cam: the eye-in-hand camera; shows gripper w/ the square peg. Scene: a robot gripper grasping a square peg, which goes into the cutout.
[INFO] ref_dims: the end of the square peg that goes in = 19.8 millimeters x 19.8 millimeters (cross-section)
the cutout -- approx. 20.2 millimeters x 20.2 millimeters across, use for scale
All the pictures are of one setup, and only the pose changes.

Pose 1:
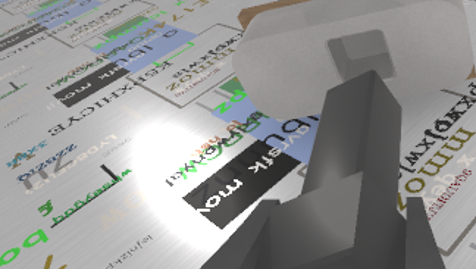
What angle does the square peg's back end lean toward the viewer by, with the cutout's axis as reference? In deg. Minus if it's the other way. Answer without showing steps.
-1
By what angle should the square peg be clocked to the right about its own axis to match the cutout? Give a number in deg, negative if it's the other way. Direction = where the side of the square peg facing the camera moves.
15
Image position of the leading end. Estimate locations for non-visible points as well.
x=365, y=99

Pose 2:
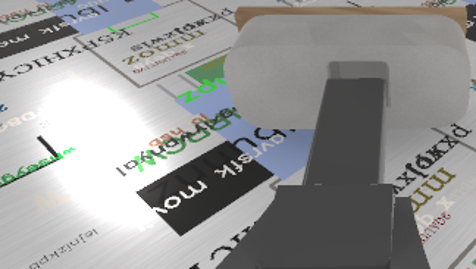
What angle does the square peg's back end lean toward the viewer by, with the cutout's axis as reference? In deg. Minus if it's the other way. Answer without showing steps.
0
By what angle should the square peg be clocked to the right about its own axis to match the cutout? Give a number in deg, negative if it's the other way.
0
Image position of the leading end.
x=357, y=100

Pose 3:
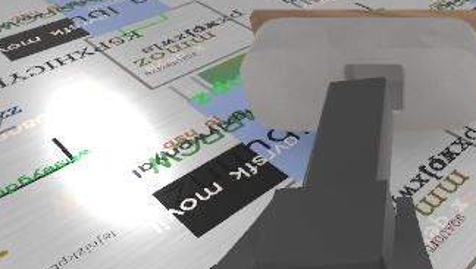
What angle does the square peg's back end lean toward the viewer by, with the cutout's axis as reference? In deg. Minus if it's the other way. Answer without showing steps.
0
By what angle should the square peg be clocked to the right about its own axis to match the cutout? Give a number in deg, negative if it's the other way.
7
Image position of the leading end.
x=362, y=101

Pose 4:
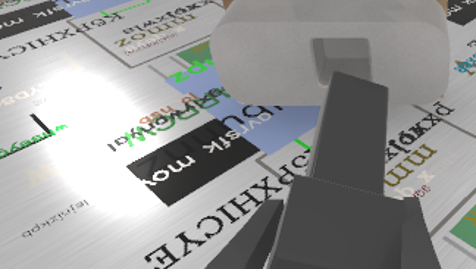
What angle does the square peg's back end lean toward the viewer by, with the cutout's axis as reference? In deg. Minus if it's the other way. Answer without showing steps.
0
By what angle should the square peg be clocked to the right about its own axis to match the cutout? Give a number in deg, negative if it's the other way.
-22
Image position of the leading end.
x=353, y=99

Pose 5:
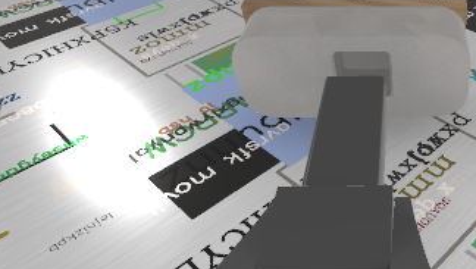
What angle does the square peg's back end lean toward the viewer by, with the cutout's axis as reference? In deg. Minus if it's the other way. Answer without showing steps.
0
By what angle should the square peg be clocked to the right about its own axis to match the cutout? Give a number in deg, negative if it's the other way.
0
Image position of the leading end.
x=357, y=98

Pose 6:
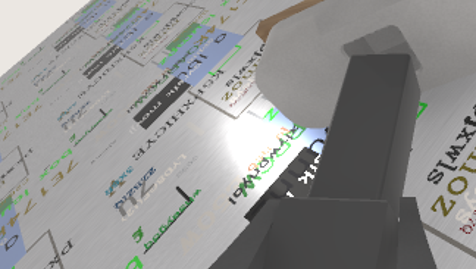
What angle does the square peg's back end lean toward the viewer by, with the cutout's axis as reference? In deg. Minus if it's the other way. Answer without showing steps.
-9
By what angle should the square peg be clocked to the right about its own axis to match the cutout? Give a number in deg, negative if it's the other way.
-16
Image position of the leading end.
x=387, y=73

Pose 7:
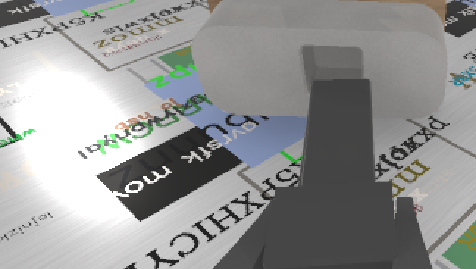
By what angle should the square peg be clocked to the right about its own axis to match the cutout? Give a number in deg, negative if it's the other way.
0
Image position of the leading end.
x=343, y=102

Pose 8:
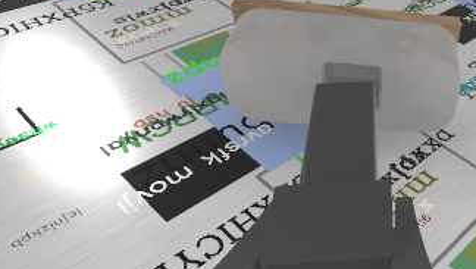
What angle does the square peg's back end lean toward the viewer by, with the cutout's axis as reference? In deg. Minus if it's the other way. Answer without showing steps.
5
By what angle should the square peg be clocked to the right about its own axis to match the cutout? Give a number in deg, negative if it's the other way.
6
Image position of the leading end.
x=347, y=105
